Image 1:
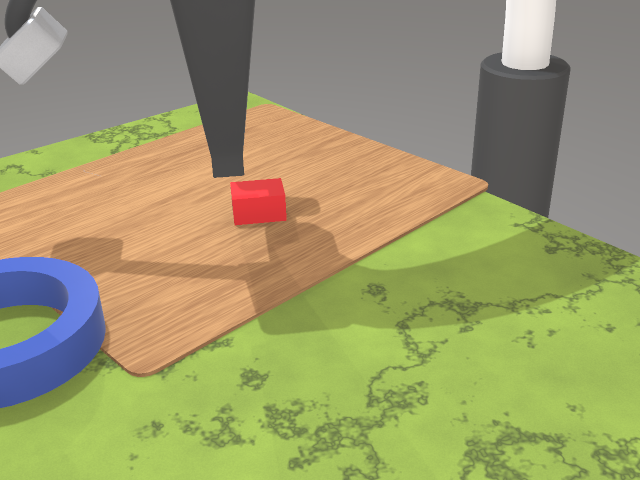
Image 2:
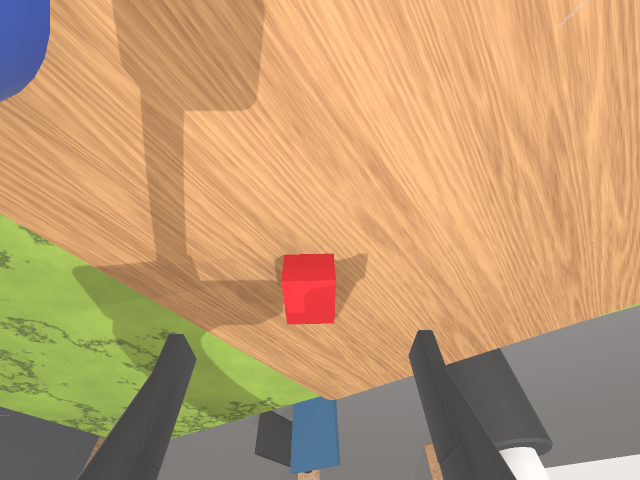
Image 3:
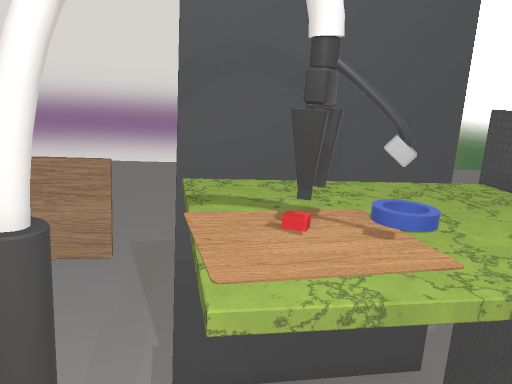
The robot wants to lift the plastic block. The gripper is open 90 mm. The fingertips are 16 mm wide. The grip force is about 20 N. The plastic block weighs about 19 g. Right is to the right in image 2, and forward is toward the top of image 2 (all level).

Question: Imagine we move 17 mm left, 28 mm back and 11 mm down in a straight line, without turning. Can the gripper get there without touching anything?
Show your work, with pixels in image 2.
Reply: Path of the gripper's tip: [302, 344] to [271, 356]
Height above the table: 56 mm to 46 mm
Nothing is in the way.
Answer: Yes
